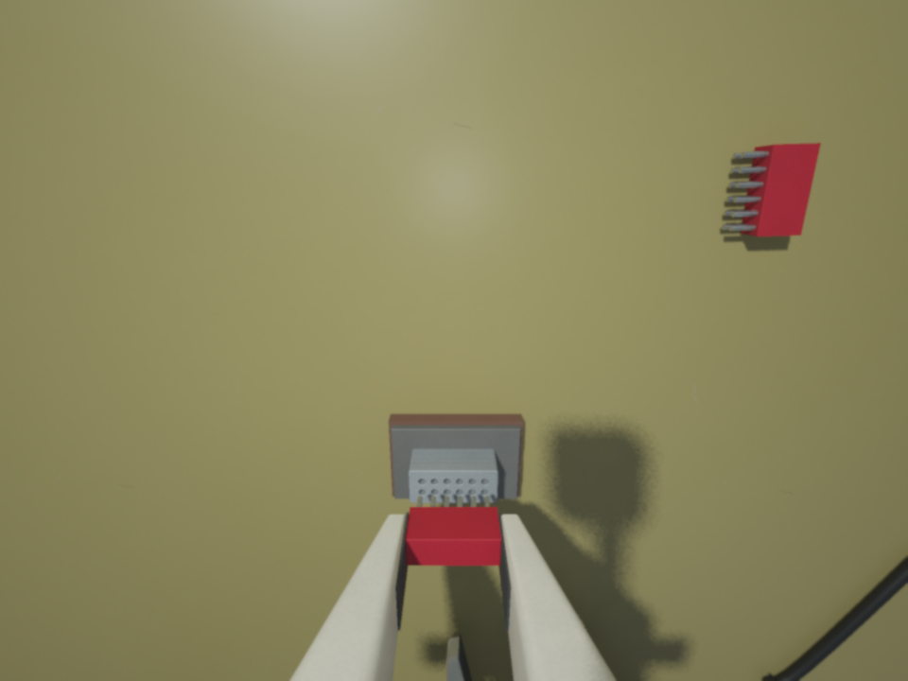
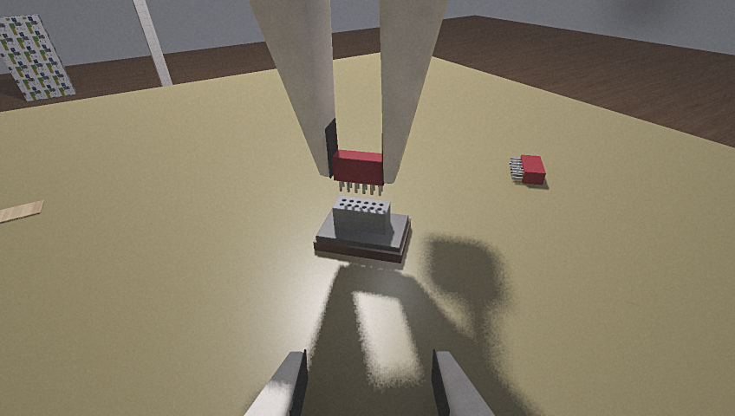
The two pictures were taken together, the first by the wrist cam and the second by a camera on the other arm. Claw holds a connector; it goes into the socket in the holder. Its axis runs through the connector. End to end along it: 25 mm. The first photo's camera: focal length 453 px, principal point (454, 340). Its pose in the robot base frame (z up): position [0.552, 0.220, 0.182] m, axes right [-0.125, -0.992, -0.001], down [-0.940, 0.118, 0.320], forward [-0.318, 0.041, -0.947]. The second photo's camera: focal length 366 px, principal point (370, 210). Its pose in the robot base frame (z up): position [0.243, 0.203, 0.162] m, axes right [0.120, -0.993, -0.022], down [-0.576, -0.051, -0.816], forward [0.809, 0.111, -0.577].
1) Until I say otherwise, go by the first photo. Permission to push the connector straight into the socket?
Yes. It's lined up and straight, so push it straight in.
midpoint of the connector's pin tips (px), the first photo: (453, 503)
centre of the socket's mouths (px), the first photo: (453, 487)
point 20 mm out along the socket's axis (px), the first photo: (453, 522)
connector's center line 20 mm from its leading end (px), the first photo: (453, 542)
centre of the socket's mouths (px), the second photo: (361, 204)
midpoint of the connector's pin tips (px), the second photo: (361, 190)
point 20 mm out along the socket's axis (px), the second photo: (360, 177)
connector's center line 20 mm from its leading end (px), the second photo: (360, 162)
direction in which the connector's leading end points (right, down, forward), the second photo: [0.02, 0.82, 0.58]
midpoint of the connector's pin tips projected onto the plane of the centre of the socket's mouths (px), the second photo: (361, 204)
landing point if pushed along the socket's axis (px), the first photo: (453, 486)
